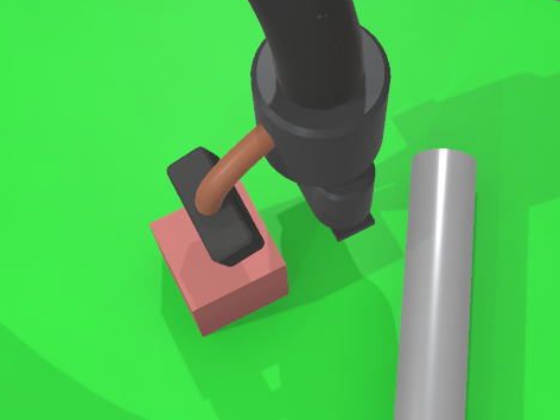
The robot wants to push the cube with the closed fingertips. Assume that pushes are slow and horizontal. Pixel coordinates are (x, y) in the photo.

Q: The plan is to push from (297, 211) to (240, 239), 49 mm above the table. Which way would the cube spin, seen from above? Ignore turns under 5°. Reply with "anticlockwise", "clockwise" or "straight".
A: straight
